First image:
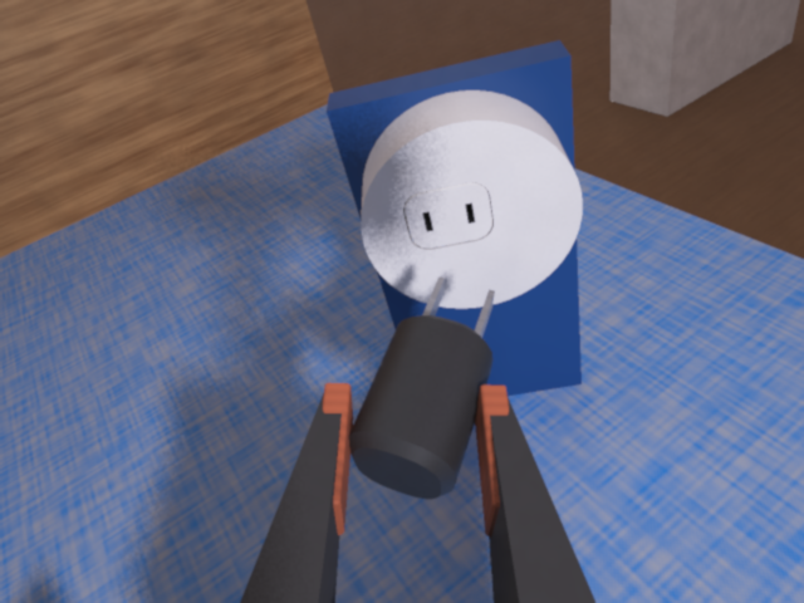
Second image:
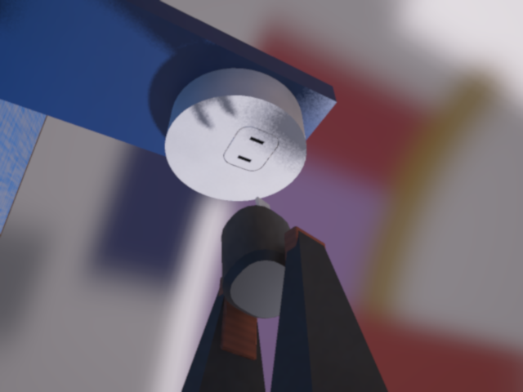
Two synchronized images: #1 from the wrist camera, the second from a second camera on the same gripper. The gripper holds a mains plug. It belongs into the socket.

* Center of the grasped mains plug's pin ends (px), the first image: (466, 290)
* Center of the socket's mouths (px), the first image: (449, 217)
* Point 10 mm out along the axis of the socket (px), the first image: (452, 236)
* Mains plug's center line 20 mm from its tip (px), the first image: (441, 355)
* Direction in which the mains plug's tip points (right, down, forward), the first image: [0.34, -0.75, 0.56]
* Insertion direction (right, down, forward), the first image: [-0.03, -0.65, 0.76]
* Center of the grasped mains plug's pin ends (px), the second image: (252, 212)
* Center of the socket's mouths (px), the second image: (250, 150)
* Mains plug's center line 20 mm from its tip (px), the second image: (256, 237)
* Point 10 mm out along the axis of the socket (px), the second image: (250, 165)
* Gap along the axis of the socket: 36 mm
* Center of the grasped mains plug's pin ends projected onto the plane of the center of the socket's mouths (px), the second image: (251, 153)
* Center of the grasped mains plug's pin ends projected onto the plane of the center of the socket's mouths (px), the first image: (453, 212)
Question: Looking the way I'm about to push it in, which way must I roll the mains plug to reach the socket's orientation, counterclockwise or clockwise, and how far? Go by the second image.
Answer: Counterclockwise, 13°.
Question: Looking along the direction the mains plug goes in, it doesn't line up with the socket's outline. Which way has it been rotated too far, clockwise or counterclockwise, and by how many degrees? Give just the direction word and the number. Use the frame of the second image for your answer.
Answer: clockwise 13
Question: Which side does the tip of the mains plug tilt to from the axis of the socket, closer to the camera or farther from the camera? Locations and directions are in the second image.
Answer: Farther
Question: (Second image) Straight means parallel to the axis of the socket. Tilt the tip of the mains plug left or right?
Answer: Right
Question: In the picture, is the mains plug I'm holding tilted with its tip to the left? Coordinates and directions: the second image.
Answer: Yes
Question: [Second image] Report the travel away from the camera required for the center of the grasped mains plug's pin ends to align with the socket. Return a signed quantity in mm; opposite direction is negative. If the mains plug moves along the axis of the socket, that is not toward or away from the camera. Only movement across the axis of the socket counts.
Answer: -2
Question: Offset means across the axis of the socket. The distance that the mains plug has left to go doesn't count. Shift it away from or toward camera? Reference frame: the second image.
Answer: Toward
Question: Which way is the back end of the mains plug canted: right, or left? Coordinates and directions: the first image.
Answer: It's canted left.
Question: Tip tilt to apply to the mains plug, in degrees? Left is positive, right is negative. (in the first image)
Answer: +23°
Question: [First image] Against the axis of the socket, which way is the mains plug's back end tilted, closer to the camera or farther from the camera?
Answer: Farther
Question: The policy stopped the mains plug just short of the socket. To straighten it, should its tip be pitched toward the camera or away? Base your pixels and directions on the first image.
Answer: Its tip should be pitched away from the camera.
